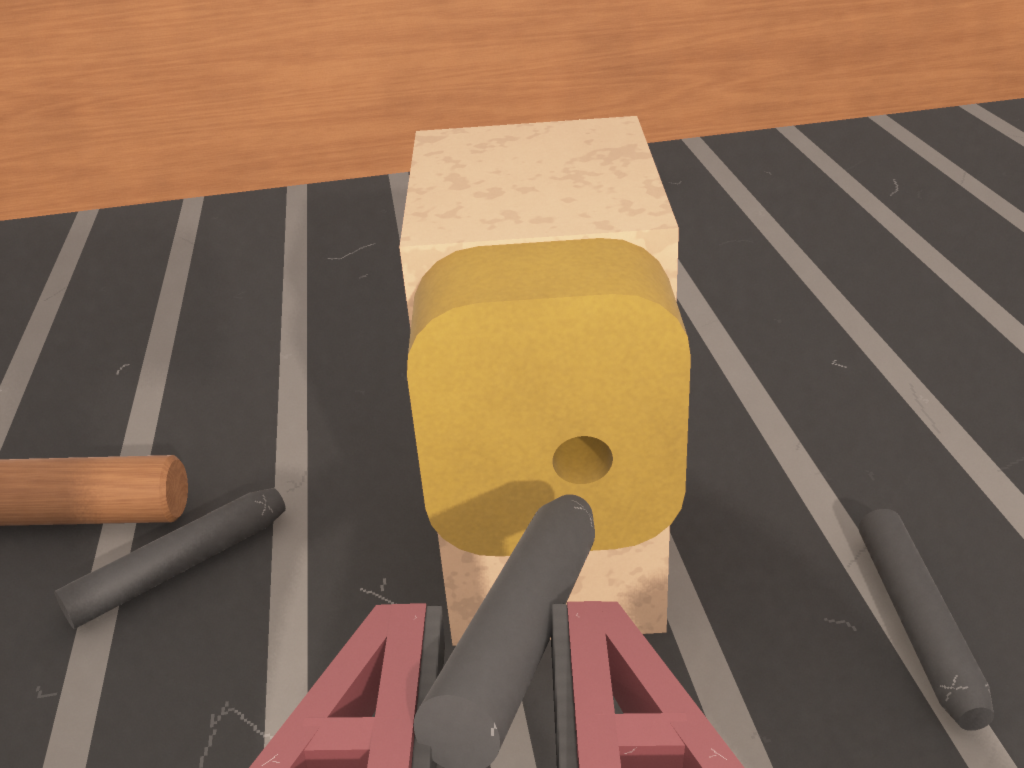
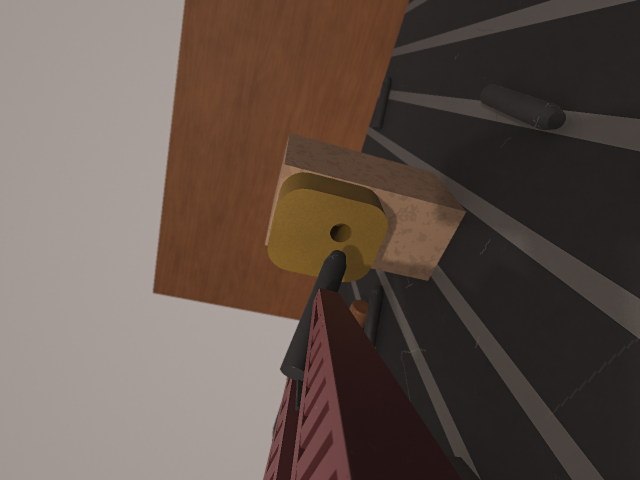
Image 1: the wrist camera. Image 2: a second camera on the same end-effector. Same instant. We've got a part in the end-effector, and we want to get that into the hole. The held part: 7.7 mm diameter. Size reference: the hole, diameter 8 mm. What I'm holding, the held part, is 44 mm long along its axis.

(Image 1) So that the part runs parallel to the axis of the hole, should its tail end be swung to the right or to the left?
right
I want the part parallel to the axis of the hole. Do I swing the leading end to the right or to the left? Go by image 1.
left
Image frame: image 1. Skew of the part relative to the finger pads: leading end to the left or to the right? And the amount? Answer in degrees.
right, 16°
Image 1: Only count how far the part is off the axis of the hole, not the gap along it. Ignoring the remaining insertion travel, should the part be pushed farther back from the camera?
Yes.
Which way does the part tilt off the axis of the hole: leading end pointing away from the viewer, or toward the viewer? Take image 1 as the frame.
away
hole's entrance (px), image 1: (582, 460)
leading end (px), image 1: (571, 513)
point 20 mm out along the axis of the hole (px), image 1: (596, 566)
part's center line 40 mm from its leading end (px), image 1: (469, 709)
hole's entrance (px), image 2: (340, 233)
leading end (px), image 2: (338, 255)
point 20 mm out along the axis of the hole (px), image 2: (345, 265)
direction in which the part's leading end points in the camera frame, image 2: [0.30, -0.66, 0.69]
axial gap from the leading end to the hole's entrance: 11.8 mm
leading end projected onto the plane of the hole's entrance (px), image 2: (336, 237)
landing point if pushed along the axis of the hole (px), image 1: (565, 455)
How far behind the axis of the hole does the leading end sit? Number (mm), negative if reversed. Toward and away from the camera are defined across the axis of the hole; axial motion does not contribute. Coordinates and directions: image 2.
1.6
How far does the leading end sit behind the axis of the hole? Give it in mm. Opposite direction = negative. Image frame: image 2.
1.6
